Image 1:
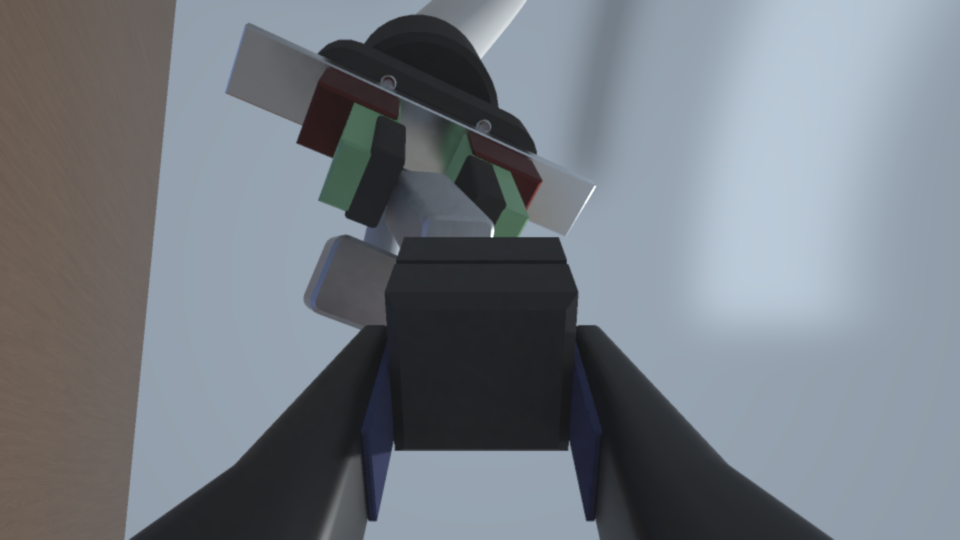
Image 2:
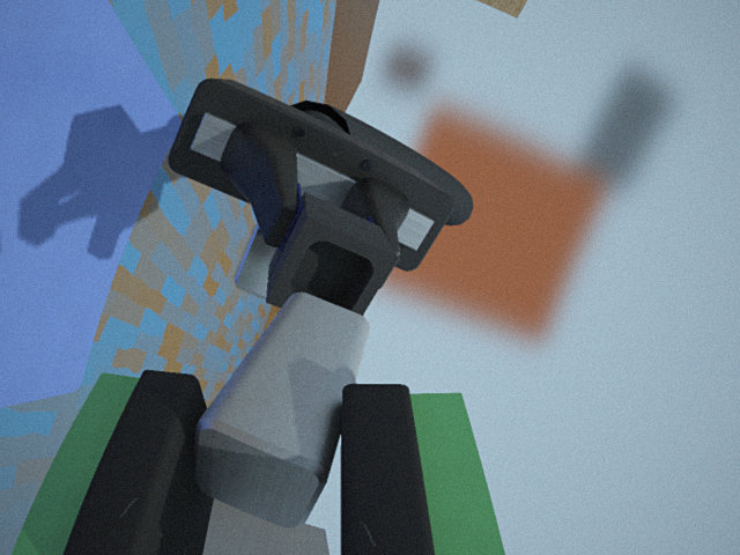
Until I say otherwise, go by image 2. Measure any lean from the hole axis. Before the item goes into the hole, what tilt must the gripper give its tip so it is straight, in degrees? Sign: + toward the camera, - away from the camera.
+8°
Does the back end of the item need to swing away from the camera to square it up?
Yes
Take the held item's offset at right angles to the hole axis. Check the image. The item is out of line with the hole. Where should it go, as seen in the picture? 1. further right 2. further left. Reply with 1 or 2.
1
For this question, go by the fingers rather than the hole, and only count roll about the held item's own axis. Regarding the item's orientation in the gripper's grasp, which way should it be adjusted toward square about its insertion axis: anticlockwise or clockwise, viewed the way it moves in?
Anticlockwise
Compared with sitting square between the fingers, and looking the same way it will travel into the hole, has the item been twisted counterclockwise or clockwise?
clockwise
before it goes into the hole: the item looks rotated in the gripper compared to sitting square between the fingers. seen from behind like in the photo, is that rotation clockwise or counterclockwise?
clockwise
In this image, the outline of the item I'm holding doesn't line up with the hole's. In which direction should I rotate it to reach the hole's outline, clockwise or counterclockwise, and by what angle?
Clockwise, 9°.
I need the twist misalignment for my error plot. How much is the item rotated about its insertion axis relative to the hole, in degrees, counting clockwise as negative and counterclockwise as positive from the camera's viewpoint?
9°
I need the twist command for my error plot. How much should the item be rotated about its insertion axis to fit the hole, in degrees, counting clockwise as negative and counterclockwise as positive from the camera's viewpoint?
-9°
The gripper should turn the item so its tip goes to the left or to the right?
So the tip goes to the left.
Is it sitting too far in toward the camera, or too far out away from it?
Too far in toward the camera
